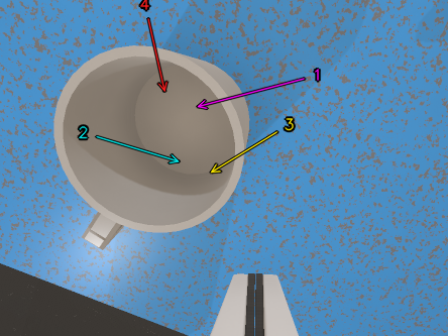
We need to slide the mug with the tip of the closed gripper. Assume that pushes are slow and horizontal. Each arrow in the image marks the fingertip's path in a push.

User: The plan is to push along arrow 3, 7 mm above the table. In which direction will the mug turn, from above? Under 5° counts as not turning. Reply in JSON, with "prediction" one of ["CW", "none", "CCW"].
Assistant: {"prediction": "CW"}
